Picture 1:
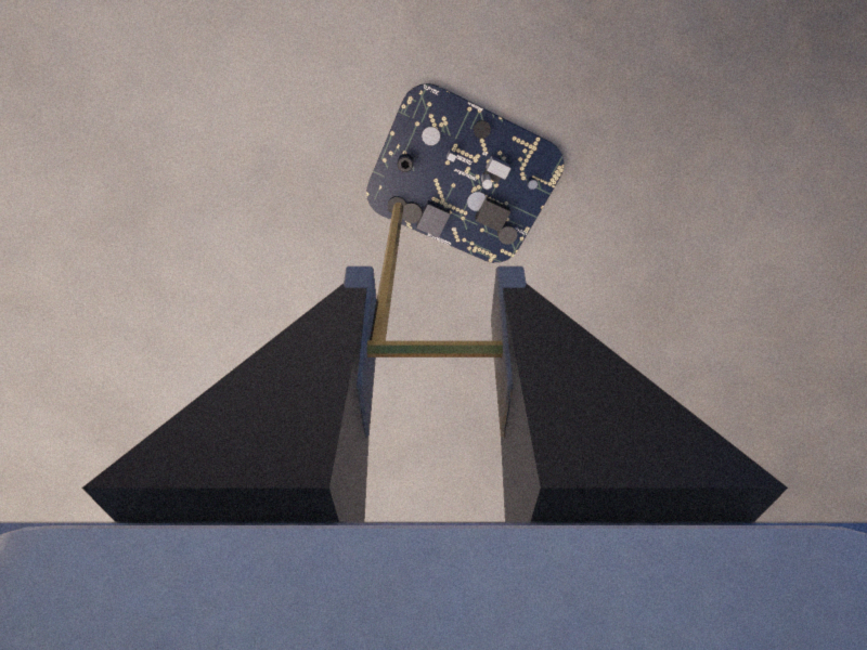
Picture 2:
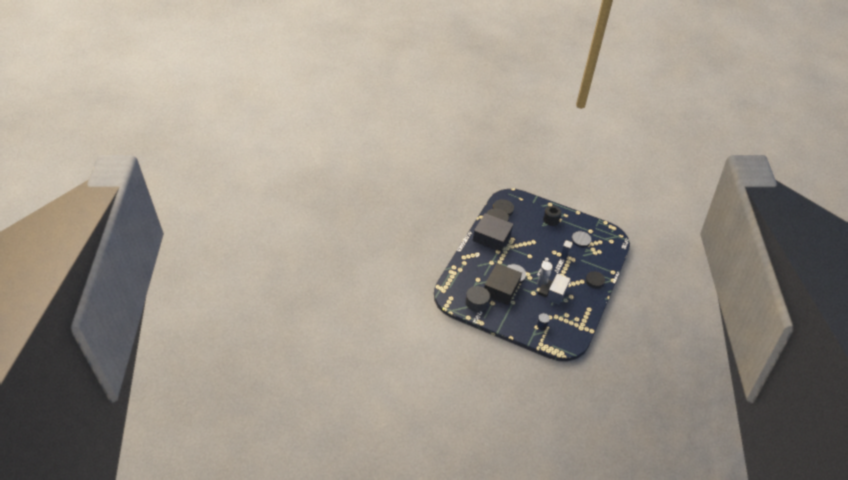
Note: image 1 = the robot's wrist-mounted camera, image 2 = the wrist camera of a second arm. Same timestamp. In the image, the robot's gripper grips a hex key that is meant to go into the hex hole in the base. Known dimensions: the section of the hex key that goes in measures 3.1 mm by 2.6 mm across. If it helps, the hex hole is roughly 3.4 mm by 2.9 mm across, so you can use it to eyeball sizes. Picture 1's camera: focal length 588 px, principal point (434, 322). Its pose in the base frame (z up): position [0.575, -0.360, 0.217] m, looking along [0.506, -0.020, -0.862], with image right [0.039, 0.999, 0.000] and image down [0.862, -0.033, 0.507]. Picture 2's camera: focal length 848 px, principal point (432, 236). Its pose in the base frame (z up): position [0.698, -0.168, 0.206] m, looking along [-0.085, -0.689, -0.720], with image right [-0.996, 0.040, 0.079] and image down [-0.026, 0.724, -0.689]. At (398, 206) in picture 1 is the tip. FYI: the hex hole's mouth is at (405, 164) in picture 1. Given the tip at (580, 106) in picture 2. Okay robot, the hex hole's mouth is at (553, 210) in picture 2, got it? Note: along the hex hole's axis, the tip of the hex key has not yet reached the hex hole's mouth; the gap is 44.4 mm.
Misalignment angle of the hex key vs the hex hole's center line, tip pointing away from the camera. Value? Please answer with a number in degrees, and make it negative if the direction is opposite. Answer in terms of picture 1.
0
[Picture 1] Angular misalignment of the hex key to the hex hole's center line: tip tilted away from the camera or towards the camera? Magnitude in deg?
0°
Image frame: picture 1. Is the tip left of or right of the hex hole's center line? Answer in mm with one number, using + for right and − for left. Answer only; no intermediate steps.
0.0
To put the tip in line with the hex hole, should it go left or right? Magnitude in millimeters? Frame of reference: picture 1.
0.0 mm
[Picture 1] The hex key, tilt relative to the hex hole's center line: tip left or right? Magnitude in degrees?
0°
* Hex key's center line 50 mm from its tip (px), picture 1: (386, 283)
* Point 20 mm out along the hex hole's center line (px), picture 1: (402, 181)
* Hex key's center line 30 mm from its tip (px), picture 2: (602, 20)
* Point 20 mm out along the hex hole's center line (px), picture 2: (564, 166)
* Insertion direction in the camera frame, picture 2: [-0.08, 0.69, 0.72]
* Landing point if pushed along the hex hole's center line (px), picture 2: (553, 210)
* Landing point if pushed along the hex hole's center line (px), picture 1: (405, 164)
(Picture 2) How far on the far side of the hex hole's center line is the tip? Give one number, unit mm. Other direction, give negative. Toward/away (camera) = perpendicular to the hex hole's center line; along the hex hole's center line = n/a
0.0
